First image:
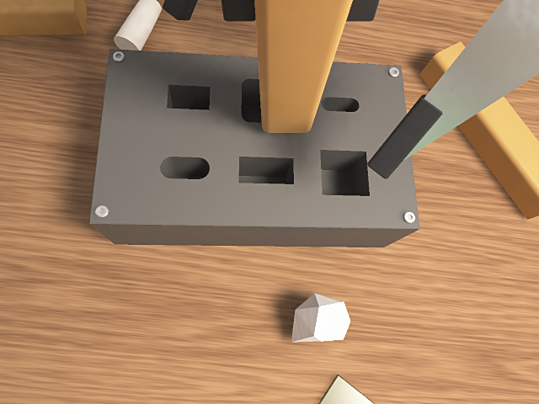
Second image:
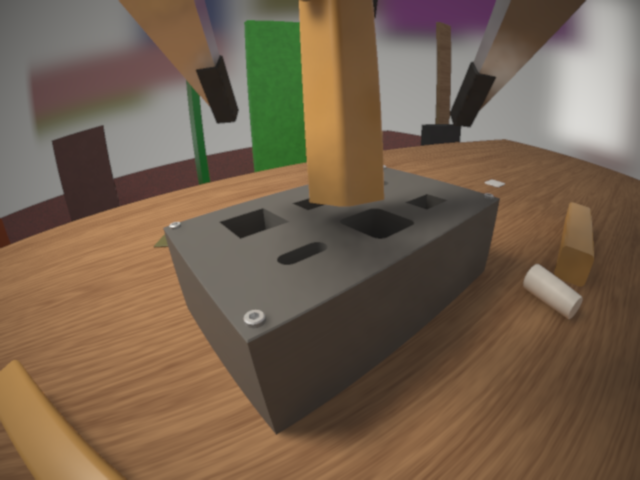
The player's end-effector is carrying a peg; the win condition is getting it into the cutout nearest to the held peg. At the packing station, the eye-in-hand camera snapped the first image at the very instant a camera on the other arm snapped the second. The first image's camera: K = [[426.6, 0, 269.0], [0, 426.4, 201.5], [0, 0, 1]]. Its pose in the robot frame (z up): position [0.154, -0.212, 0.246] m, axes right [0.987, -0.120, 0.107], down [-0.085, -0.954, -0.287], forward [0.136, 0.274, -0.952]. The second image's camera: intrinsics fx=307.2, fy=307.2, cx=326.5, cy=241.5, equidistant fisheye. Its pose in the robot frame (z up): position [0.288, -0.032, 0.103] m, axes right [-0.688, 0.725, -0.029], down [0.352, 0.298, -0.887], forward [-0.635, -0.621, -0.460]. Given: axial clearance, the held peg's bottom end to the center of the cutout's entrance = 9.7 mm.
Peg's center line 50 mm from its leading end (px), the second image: [340, 81]
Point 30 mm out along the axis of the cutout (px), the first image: [272, 66]
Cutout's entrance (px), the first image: [266, 100]
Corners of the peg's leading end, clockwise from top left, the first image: [261, 85], [311, 85], [311, 132], [261, 132]
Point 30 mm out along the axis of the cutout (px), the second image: [379, 152]
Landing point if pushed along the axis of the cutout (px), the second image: [346, 221]
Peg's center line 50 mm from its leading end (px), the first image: [291, 63]

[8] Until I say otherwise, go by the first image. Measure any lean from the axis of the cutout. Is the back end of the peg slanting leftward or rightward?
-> It slants leftward.
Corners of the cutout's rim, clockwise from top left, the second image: [335, 221], [375, 207], [418, 222], [380, 240]

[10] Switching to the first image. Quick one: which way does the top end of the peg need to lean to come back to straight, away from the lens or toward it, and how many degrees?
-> Away from the lens, 10.6°

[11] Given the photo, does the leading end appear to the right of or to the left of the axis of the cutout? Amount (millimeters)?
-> Right, 11.1 mm

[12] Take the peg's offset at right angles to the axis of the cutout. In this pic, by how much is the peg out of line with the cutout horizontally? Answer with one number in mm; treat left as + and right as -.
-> -11.1 mm
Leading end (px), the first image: [286, 108]
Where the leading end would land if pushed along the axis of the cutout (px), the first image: [283, 118]
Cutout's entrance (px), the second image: [377, 221]

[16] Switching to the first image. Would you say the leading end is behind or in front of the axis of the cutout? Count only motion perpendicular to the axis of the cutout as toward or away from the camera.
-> In front
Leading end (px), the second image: [346, 200]
